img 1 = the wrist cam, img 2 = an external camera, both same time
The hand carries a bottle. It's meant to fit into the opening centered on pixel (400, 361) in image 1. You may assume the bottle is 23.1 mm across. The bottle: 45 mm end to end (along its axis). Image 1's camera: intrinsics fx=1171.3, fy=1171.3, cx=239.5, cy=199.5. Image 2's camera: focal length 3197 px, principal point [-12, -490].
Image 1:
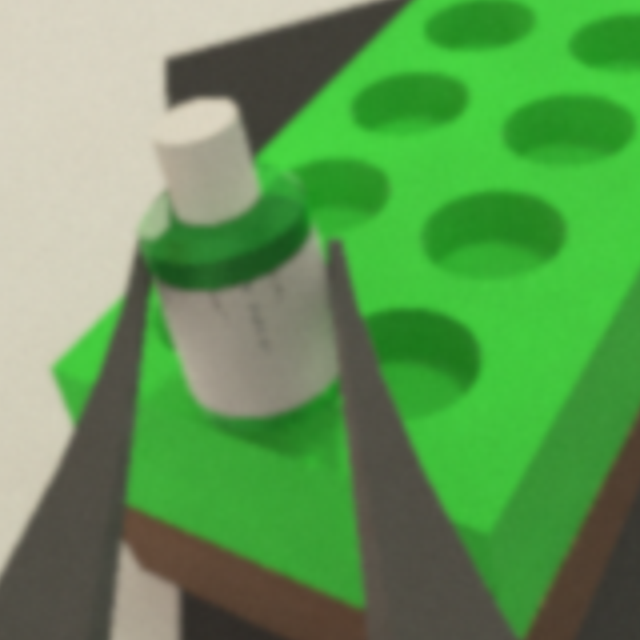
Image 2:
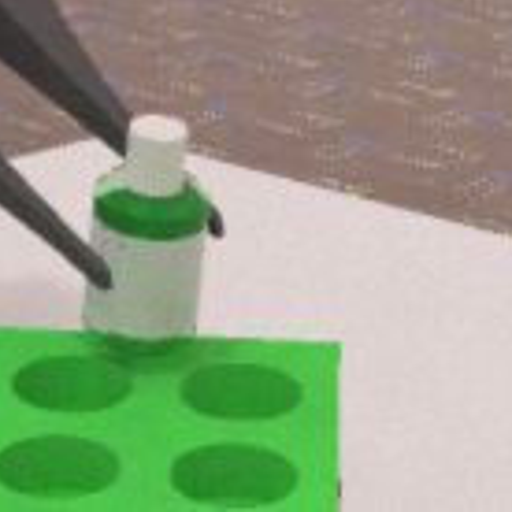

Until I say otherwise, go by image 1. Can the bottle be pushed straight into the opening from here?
Not yet. Swing the bottle's tail end 3 degrees right and 5 degrees to the near side, pivoting on its leading end. Shift the bottle 18.9 mm right and 4.4 mm to the far side. Then slide it straight in.
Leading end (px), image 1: [275, 386]
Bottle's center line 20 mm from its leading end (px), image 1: [241, 276]
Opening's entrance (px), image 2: [72, 383]
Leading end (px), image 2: [138, 331]
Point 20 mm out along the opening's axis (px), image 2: [72, 289]
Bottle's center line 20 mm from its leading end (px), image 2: [147, 241]
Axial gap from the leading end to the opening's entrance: 4.2 mm
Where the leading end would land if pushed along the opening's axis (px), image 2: [138, 350]
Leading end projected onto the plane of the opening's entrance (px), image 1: [280, 406]
